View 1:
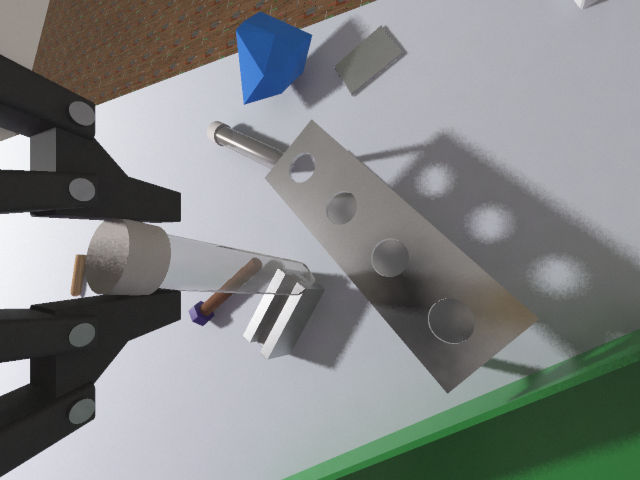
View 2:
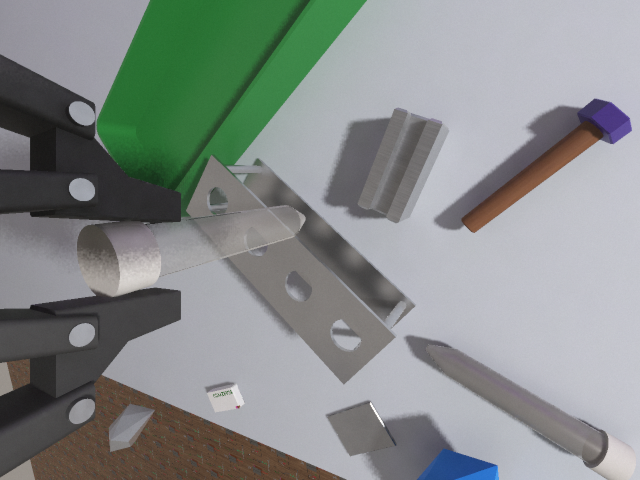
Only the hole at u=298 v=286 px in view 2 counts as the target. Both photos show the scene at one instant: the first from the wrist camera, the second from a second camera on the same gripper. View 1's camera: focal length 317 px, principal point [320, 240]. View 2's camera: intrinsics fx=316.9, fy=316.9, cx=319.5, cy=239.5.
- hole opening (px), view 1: [341, 207]
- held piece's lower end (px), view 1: [311, 280]
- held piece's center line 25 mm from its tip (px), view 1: [280, 276]
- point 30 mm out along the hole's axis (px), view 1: [309, 188]
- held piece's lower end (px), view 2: [302, 218]
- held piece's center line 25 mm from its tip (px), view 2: [270, 225]
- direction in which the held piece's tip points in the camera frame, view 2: [0.48, -0.17, 0.86]
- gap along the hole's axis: 5 mm
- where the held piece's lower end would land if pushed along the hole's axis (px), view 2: [307, 217]
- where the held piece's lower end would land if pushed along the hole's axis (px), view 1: [317, 280]
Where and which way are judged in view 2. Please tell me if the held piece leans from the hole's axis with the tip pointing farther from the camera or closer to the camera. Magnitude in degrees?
0.0 degrees
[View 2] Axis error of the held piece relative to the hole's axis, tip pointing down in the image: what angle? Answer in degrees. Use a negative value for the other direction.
0.0
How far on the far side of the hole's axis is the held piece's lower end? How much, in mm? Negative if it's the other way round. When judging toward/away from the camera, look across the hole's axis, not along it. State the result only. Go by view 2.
-21
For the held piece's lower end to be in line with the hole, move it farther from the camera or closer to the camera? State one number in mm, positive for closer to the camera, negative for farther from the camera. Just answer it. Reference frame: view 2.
-21
